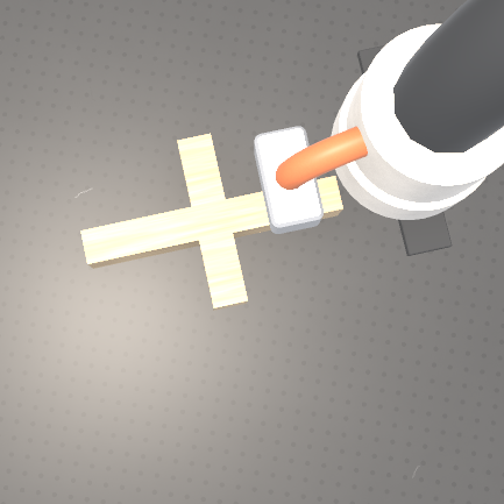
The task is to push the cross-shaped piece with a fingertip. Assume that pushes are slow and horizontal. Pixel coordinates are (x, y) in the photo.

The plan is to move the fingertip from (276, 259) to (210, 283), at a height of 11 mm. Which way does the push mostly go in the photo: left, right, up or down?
left

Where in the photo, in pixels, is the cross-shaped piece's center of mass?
(212, 223)

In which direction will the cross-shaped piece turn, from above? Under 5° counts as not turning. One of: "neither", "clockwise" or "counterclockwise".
clockwise
